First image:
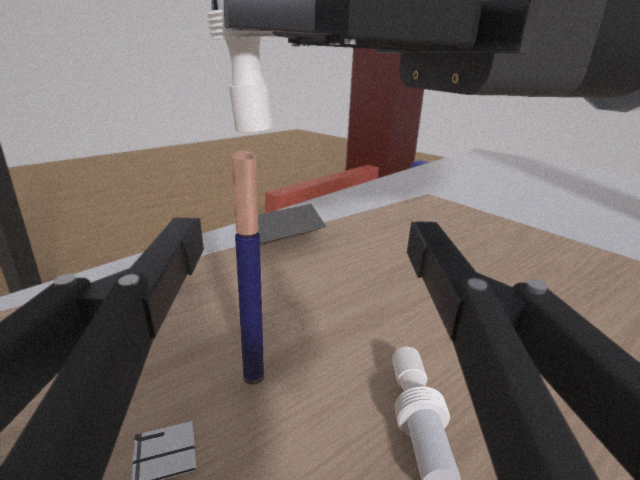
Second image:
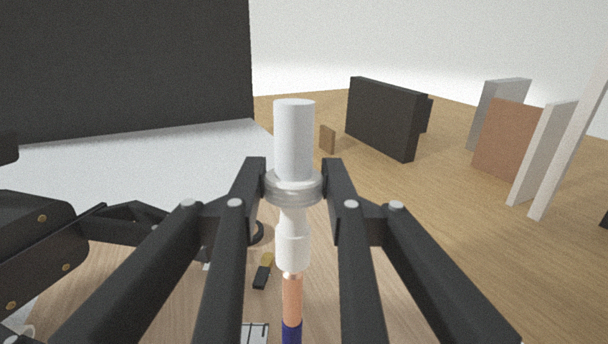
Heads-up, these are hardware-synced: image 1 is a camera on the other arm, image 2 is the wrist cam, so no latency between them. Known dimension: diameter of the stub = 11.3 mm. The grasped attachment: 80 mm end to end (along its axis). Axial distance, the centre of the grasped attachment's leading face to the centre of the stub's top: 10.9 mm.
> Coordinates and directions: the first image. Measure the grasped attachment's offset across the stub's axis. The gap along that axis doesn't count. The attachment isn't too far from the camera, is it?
Yes, it is.
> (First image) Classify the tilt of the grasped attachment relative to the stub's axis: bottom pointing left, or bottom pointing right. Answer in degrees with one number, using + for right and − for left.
5
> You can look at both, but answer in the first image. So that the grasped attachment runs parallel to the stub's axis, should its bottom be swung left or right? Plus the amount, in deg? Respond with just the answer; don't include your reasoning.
left, 5°
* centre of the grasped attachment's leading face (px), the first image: (254, 128)
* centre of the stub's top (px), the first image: (243, 152)
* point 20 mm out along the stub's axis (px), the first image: (241, 108)
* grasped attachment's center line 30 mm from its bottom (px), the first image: (245, 57)
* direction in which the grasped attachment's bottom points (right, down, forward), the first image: [0.05, 0.89, 0.45]
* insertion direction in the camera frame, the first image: [-0.03, 0.91, 0.41]
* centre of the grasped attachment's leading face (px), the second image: (292, 261)
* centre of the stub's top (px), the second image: (293, 269)
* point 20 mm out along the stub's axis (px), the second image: (293, 240)
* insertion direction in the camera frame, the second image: [-0.03, 0.89, 0.46]
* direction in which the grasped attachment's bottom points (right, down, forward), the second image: [-0.02, 0.93, 0.37]
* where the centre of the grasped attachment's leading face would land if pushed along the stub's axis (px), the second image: (292, 277)
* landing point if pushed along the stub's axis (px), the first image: (255, 152)
